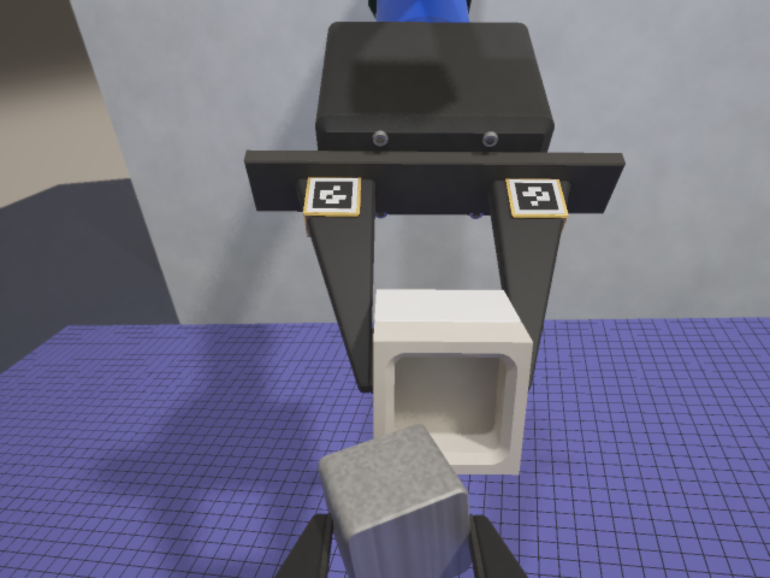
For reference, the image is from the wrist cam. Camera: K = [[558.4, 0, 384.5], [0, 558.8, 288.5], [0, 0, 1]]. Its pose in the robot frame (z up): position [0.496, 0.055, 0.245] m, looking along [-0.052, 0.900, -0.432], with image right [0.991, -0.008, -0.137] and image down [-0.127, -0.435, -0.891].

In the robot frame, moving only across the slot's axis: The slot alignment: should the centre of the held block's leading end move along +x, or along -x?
+x

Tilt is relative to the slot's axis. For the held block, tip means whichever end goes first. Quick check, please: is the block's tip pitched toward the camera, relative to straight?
Yes

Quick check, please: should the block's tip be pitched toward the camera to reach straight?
No

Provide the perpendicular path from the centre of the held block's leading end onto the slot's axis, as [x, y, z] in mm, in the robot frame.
[17.8, 1.0, 9.6]

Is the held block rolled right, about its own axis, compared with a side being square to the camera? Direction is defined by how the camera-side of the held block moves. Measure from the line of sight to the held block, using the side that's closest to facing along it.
yes

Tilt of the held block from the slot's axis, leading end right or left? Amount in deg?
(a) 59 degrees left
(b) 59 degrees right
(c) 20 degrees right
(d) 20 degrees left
d

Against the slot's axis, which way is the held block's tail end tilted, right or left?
right

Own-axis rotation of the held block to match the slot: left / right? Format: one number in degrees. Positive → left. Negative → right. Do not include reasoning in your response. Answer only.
-8

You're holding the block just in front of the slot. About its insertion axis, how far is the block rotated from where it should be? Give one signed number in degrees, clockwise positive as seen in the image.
-8°

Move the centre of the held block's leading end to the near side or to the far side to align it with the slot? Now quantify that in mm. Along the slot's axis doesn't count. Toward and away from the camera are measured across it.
near side, 10.7 mm

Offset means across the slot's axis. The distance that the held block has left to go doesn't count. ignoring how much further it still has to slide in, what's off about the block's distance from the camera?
it's too far

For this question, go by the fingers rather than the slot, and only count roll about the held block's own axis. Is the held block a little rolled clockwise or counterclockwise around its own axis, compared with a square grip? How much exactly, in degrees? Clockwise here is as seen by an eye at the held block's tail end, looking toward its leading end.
counterclockwise, 7 degrees
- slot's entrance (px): (449, 411)
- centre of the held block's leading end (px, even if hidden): (377, 479)
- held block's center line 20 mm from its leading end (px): (413, 552)
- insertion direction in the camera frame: [0.01, -0.34, 0.94]
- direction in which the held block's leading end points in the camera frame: [-0.35, -0.42, 0.84]
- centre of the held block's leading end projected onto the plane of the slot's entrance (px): (378, 455)
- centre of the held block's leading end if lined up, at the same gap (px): (453, 433)
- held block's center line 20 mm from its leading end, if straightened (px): (375, 549)
